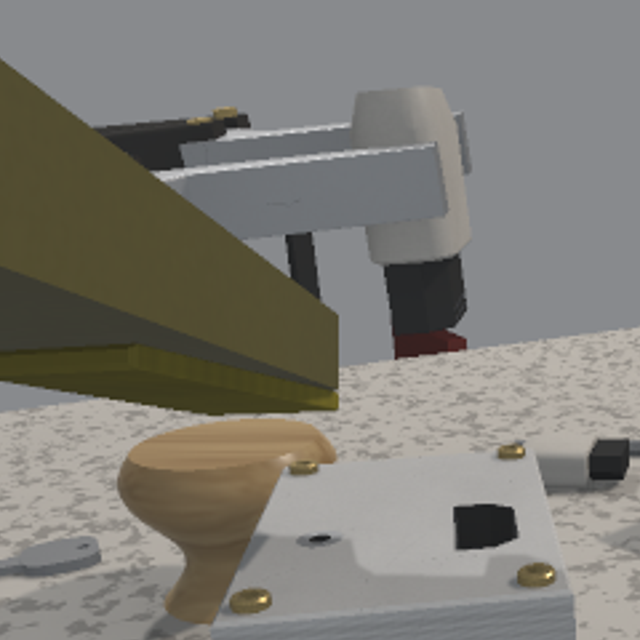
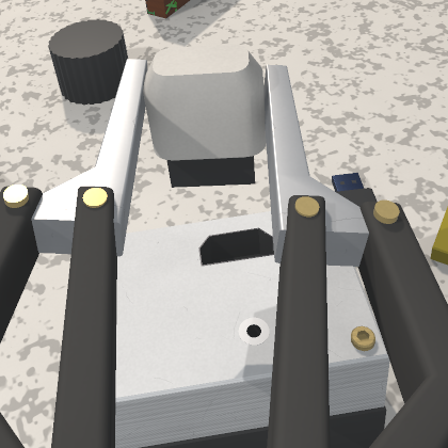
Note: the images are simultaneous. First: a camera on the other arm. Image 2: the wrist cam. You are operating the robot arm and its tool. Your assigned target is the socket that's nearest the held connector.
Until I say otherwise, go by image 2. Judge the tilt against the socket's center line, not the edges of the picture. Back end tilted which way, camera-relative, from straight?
Toward the camera.

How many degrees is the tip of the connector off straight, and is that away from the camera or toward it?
3°, away from the camera

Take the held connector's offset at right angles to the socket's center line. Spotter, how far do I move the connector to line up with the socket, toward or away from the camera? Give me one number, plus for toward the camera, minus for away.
-6.3 mm

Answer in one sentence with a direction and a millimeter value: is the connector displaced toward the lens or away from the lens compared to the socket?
It is displaced 6.3 mm toward the lens.

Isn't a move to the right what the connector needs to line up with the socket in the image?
Yes

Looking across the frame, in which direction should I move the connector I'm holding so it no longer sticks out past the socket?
To the right.

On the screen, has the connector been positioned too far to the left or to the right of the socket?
It has been positioned too far to the left.

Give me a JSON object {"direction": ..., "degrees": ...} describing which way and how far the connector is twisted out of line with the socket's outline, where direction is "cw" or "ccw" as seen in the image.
{"direction": "cw", "degrees": 8}
